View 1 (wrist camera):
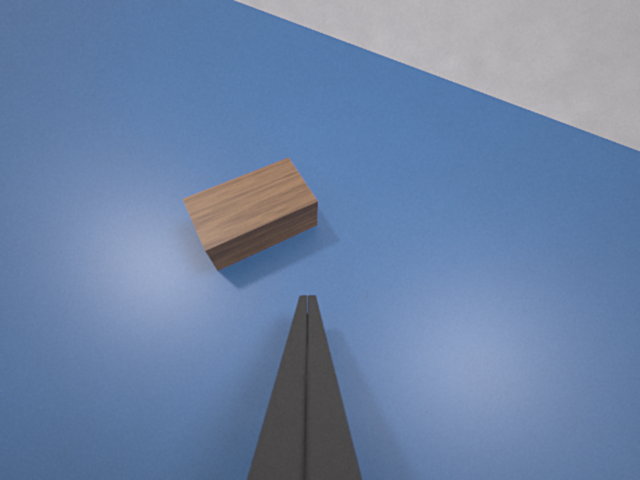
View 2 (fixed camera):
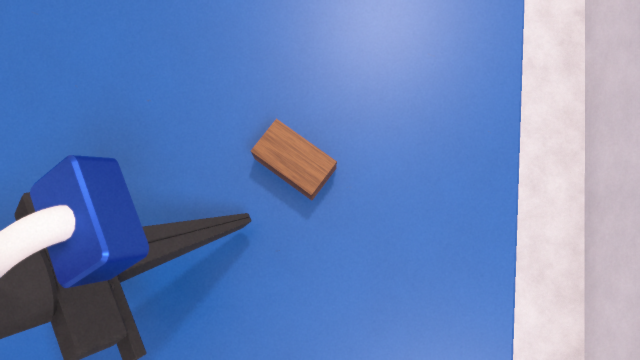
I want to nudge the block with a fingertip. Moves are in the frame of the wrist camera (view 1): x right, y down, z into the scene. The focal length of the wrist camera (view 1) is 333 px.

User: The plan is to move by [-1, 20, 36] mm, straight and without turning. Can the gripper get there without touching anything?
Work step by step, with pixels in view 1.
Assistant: Path of the gripper's tip: [307, 307] to [308, 331]
Height above the table: 15 mm to -26 mm
After 12 mm, a finger hits the table at [314, 329].
Answer: No

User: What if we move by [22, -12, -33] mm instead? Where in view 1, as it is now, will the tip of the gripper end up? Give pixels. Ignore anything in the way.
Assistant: [375, 290]

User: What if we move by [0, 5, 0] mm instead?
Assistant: [307, 319]

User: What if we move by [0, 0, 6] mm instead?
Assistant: [308, 304]

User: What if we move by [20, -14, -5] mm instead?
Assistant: [358, 272]

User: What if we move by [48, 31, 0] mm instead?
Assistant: [426, 385]
